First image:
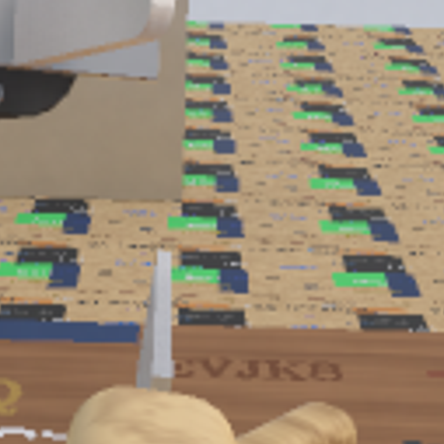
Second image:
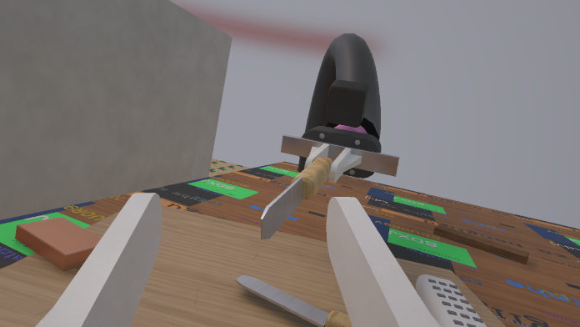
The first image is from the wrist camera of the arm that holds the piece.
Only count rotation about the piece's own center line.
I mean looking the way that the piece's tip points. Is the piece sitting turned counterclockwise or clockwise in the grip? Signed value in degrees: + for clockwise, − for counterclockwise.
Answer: 8
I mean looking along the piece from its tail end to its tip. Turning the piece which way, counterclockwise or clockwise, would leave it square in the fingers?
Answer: Counterclockwise
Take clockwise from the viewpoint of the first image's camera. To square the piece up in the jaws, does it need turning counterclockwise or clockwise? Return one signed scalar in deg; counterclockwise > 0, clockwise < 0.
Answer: 8
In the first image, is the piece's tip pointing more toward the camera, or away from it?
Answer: Away
